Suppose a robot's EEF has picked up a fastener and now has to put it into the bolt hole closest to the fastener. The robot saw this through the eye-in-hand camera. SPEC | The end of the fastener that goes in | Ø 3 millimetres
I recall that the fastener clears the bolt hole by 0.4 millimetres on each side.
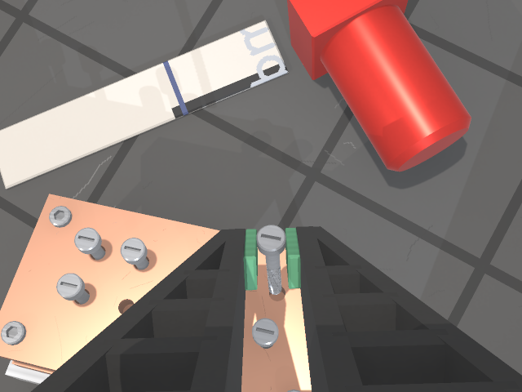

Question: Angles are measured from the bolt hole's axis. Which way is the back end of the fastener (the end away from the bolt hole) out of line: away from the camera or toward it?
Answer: Away from the camera
